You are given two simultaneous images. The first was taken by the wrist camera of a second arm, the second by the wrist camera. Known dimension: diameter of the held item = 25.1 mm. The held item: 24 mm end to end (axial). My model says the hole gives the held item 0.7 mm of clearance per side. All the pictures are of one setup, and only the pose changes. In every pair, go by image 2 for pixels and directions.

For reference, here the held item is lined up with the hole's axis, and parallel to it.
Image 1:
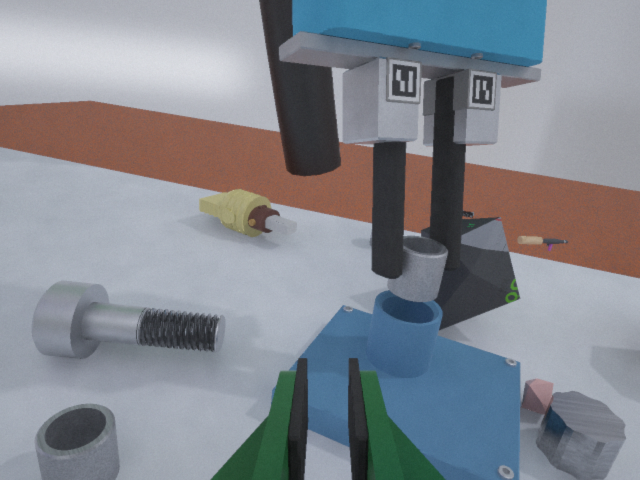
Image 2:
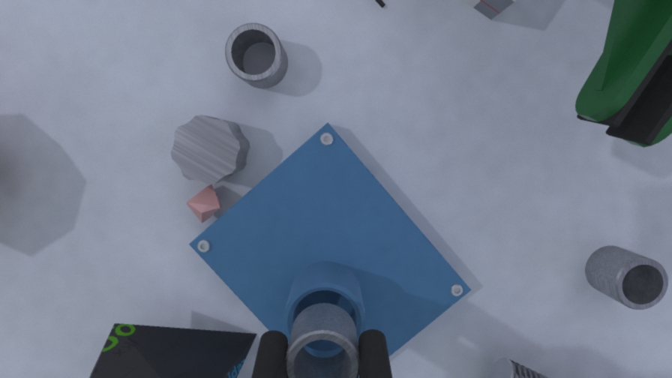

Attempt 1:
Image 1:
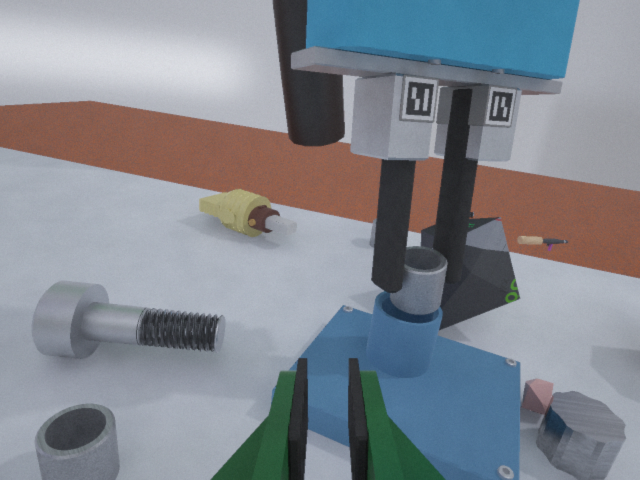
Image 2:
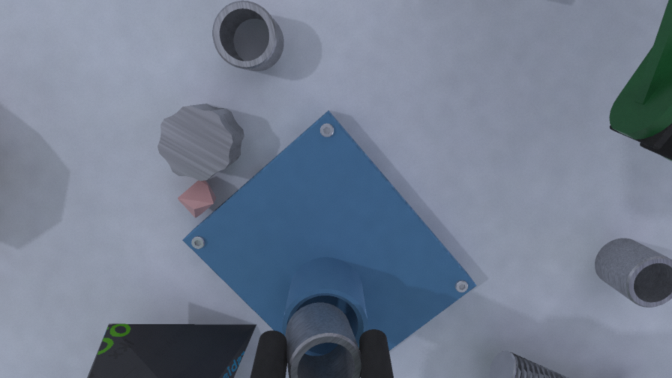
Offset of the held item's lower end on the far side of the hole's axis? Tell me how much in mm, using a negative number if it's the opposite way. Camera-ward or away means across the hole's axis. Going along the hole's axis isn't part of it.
-1
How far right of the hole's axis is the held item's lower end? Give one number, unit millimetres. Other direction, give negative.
-3
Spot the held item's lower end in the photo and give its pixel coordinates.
[318, 333]
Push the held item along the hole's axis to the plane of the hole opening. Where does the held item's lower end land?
[318, 326]
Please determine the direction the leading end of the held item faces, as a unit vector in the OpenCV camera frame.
[-0.16, -0.17, 0.97]
